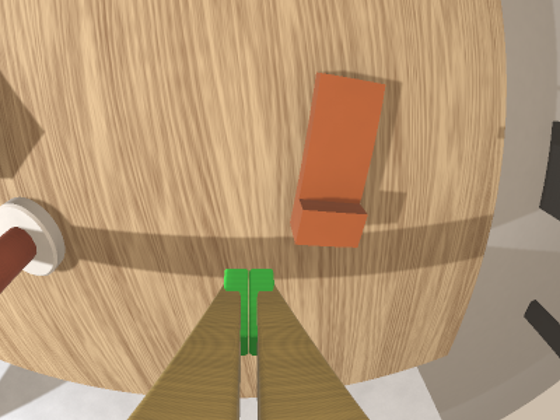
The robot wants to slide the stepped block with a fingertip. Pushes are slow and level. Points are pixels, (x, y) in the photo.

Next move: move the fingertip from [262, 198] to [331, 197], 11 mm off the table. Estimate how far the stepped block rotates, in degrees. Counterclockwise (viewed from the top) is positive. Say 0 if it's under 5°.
27
